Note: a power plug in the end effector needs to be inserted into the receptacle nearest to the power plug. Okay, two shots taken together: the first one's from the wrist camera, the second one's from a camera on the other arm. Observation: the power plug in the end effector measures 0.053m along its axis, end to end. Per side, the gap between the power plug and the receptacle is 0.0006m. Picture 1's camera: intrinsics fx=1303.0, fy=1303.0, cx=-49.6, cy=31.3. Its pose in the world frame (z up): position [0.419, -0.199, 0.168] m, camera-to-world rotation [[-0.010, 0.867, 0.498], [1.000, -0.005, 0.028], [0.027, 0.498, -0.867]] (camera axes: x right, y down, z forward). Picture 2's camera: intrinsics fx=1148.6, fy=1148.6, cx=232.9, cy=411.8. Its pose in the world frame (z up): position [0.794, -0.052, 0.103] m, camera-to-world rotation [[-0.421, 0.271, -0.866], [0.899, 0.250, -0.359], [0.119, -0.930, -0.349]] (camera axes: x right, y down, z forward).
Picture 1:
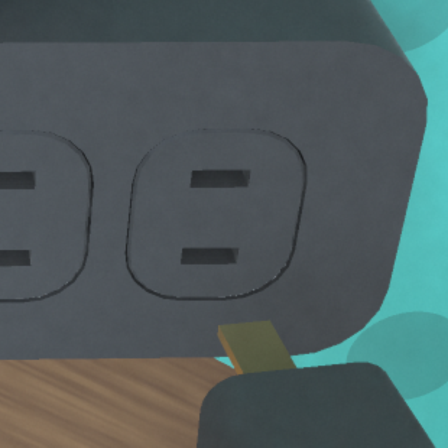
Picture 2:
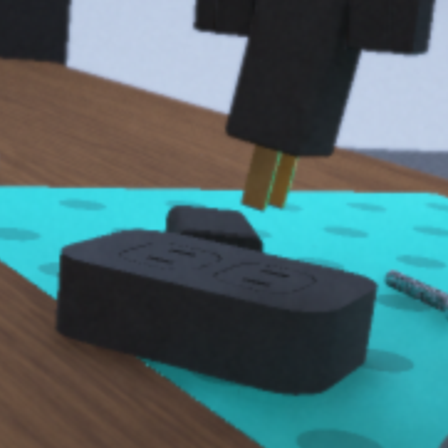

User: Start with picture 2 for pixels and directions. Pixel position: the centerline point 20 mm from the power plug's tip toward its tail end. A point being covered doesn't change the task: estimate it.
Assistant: [284, 126]
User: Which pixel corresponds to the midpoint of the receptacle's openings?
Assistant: [265, 277]
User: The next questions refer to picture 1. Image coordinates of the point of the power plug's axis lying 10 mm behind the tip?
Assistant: [267, 425]
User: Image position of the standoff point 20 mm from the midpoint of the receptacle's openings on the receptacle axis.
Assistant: [249, 324]
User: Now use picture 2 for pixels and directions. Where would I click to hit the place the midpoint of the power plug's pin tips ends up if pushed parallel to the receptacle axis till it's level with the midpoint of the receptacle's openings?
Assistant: [252, 282]
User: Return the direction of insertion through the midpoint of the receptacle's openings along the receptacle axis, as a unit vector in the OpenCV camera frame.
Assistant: [-0.12, 0.93, 0.35]
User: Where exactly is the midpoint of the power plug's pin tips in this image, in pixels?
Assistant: [262, 207]
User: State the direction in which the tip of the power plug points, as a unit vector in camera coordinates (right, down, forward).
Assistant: [-0.25, 0.91, 0.32]
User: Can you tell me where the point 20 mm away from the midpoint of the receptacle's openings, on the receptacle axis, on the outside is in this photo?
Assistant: [276, 200]
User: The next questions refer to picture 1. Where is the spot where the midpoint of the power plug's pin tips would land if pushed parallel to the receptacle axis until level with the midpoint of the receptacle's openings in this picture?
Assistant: [206, 264]
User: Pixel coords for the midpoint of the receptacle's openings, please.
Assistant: [214, 218]
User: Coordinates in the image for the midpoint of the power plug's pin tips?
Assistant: [237, 368]
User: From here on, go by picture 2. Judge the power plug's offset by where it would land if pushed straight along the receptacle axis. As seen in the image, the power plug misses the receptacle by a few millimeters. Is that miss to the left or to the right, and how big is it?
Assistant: To the left, 3.1 mm
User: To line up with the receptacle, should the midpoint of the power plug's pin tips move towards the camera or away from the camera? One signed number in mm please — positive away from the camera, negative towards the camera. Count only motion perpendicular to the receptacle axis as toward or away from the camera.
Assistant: 7.1
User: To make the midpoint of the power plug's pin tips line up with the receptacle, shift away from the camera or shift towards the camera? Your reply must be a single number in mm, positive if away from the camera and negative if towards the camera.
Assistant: 7.1
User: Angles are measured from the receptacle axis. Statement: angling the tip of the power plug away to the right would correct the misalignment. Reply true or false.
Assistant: true
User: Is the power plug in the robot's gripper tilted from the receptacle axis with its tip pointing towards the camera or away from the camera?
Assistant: Towards
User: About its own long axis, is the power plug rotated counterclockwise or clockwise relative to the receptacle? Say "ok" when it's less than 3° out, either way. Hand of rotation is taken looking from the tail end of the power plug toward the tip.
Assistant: ok
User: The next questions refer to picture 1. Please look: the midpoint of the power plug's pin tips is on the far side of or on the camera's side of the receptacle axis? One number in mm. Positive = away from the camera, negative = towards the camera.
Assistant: 7.2
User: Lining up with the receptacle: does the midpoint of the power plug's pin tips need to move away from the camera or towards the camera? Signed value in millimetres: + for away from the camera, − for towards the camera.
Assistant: -7.2
